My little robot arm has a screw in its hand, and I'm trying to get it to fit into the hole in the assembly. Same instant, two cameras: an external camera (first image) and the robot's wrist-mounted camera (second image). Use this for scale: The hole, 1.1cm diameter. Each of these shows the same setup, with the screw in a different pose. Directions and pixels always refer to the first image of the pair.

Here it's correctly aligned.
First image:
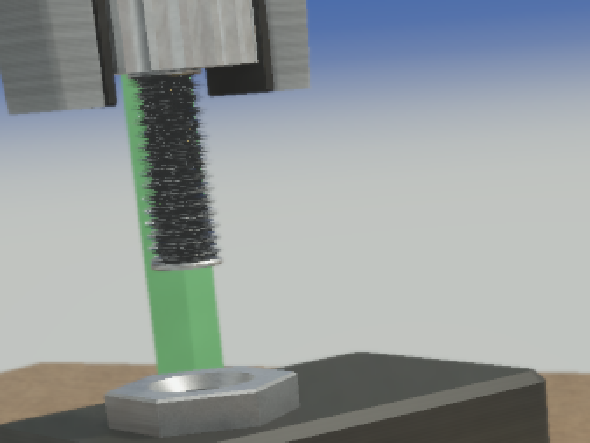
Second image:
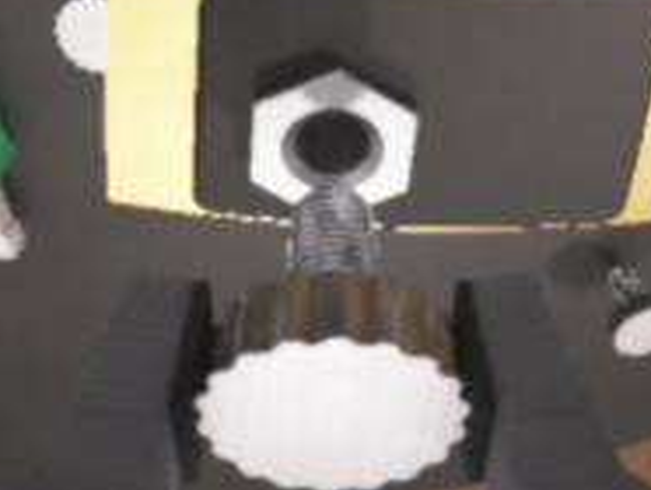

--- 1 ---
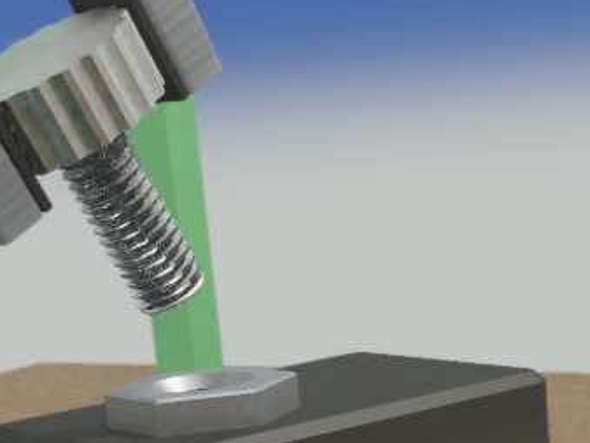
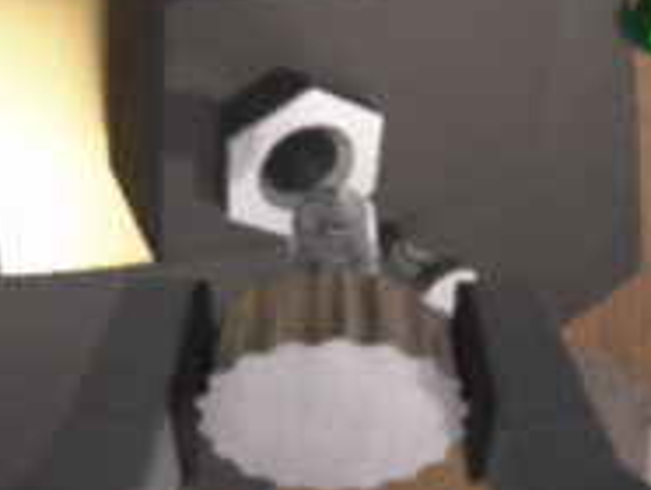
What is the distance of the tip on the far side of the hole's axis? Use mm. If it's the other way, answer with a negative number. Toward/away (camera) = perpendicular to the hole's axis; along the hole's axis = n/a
-1
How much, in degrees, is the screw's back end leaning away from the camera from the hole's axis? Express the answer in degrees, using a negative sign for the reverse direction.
-17
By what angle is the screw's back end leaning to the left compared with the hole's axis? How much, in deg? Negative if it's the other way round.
21

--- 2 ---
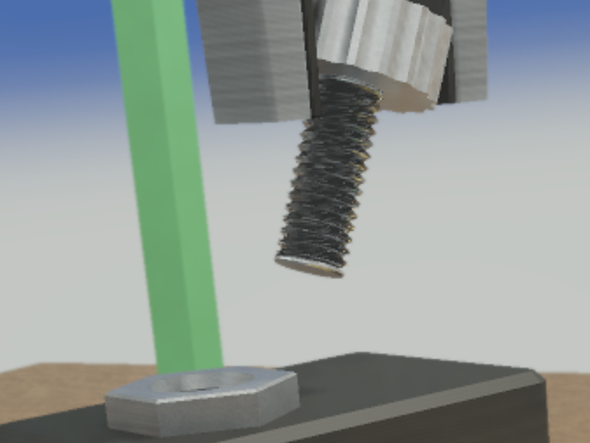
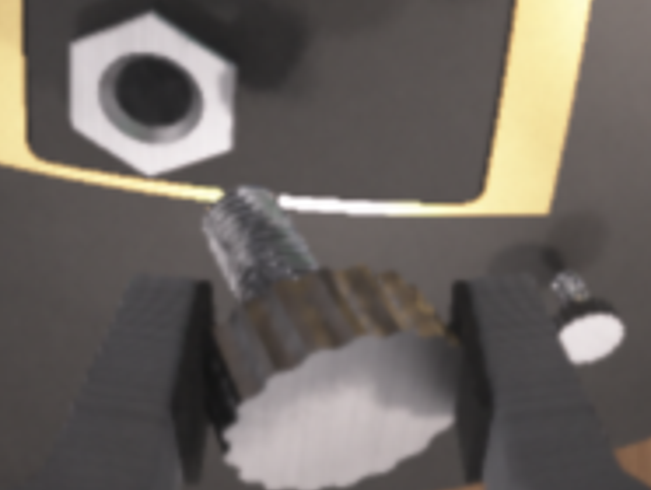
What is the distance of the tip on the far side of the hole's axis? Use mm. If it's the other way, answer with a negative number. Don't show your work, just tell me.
1
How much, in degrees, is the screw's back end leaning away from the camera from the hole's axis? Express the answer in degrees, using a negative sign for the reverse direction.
12
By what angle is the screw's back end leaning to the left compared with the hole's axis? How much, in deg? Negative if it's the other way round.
-18

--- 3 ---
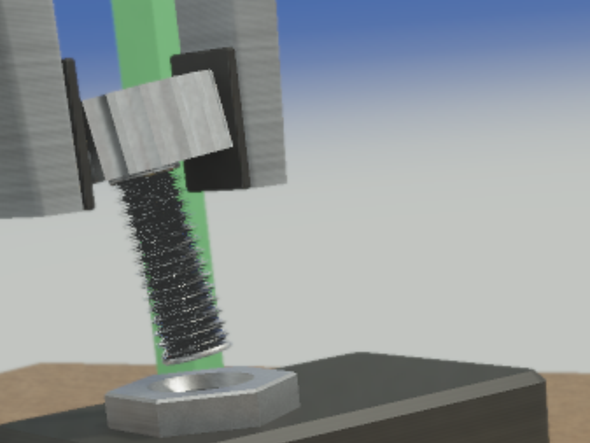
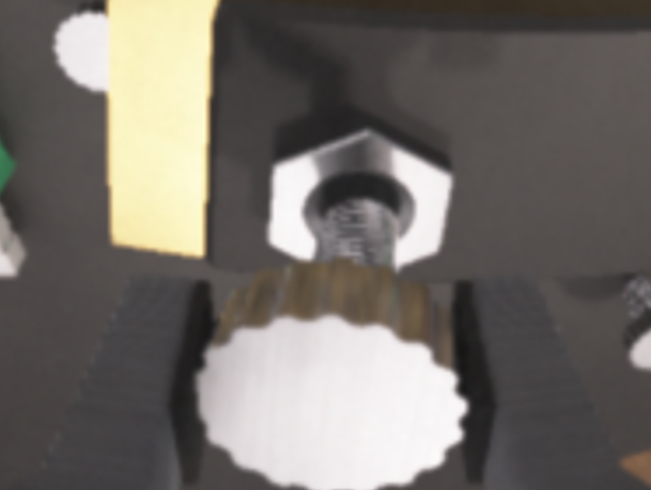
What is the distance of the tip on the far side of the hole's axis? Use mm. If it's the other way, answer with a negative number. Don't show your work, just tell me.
0
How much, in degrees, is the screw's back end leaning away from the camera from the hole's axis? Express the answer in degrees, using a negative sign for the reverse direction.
2
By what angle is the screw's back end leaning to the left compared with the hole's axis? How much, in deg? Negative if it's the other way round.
10

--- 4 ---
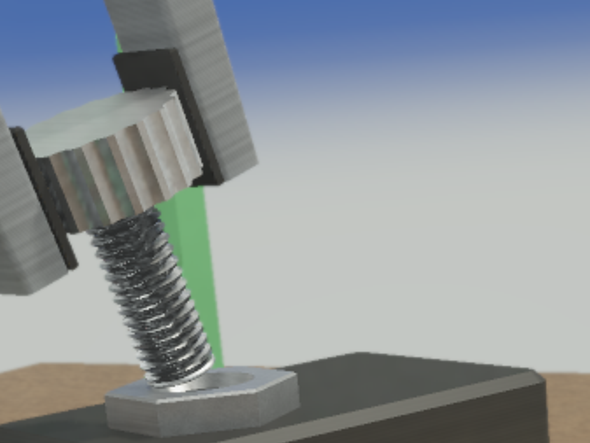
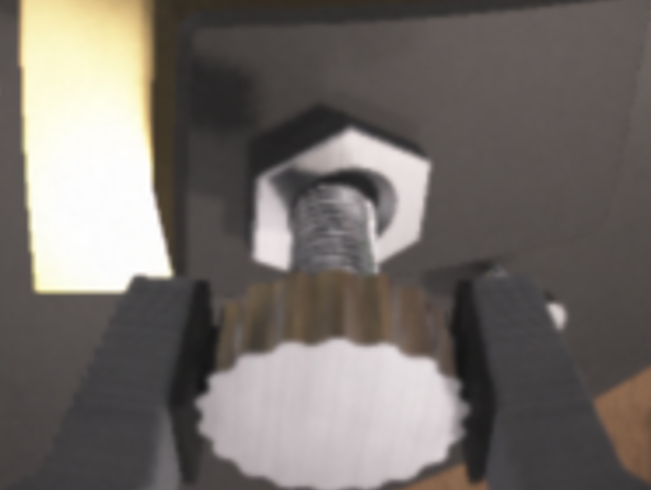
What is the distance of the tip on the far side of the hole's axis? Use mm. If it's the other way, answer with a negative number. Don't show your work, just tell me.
0
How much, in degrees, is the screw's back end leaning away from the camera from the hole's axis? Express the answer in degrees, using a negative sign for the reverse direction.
-11
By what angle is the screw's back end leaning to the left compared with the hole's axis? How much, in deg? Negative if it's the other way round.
14

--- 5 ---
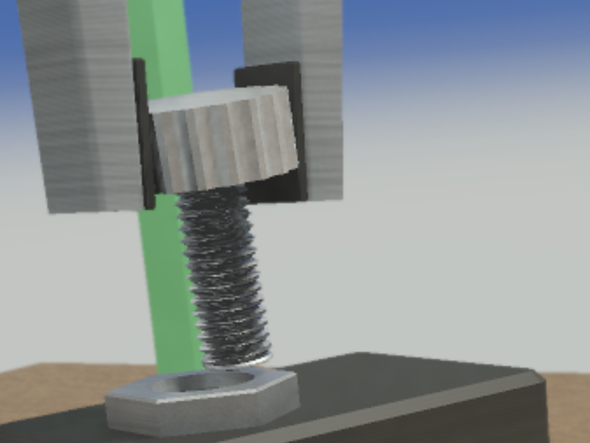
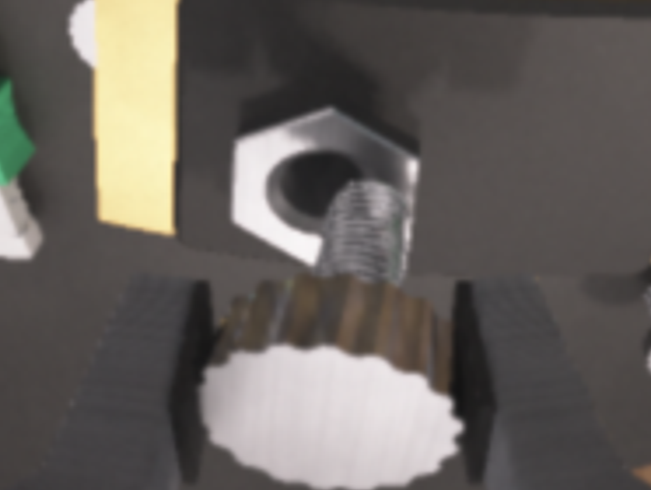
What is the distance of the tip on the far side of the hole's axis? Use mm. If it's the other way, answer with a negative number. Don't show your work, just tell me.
3
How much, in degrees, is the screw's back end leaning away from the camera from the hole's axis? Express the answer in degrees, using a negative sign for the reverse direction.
-4
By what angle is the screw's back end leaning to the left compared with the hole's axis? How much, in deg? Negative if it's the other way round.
3
